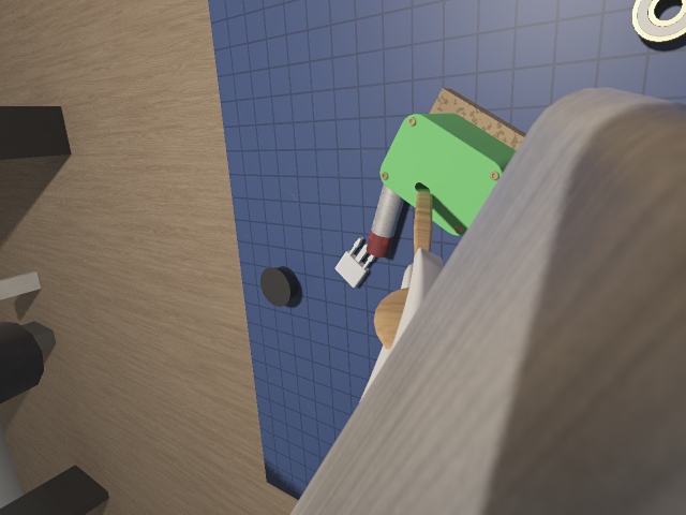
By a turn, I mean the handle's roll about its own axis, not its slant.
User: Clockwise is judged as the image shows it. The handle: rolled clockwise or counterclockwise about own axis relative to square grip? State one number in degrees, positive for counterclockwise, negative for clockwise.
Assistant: 19
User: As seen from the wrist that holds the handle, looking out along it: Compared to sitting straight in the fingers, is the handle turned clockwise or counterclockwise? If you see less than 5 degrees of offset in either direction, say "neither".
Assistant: Counterclockwise
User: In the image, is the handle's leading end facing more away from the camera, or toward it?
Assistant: Away
